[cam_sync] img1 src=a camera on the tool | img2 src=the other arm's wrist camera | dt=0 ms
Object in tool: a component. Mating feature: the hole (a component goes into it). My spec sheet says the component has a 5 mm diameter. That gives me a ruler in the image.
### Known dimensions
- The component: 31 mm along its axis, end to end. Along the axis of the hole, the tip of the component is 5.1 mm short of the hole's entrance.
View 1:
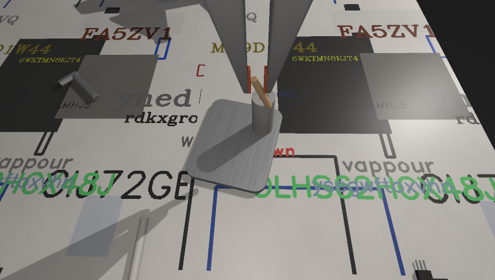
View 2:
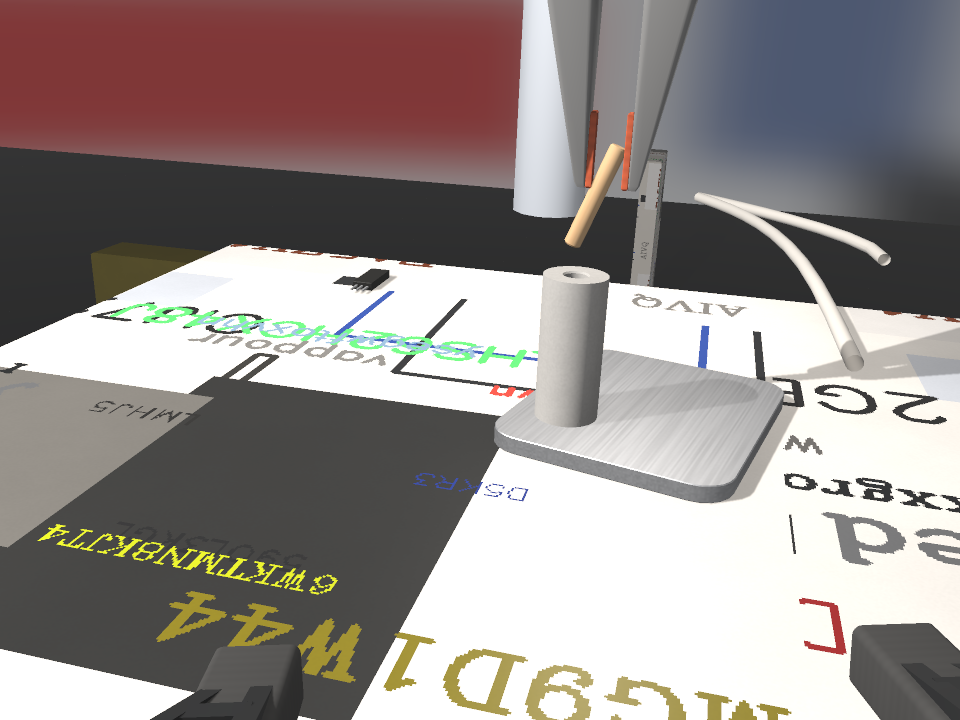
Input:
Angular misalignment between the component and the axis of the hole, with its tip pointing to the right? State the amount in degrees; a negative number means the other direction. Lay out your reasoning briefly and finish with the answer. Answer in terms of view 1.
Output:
Tip at [269, 106]
30 mm back along its center line: [253, 79]
If it were straight, that would be at [271, 76]
The difference has a component of 17.4 px to the left
At about 1.6 px/mm, that's 17.4 / 1.6 = 10.9 mm
Its top leans asin(10.9 / 30) = 21° that way, so its tip points to the right
Answer: +21

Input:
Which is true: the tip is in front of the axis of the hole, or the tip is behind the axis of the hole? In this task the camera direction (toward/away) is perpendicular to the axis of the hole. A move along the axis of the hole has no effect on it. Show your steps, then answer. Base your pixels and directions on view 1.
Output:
View 1: tip at [269, 106], hole at [263, 96]
View 2: tip at [571, 244], hole at [576, 274]
Let g be the gap along the axis, d the offset away from view 1's camera, and s the offset to the right in view 1
s ≈ 4.6 mm
In view 1 it looks -7.0 mm out along the axis: 0.64 g + 0.77 d - 0.01 s = -7.0
In view 2 it looks 8.6 mm out along the axis: 0.97 g - 0.26 d + 0.05 s = 8.6
Solving: g = 5.1 mm, d = -13.3 mm
Answer: in front
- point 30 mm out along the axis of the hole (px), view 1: [264, 67]
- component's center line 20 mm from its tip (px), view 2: [602, 182]
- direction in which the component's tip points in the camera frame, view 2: [-0.39, 0.83, 0.40]
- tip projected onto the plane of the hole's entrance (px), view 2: [570, 261]
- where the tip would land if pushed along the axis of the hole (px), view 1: [268, 110]
